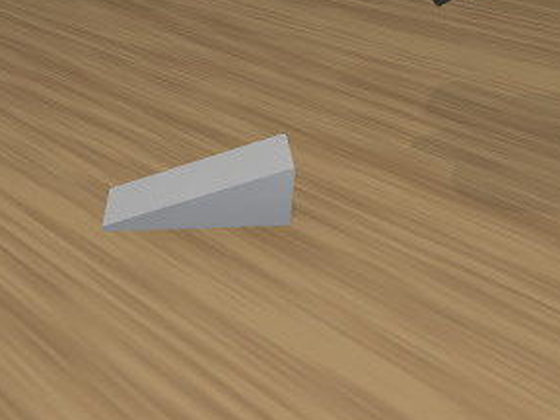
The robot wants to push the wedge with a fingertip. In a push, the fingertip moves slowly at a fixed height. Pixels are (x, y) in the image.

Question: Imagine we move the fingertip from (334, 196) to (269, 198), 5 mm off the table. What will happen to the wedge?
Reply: It slides along with almost no turn.
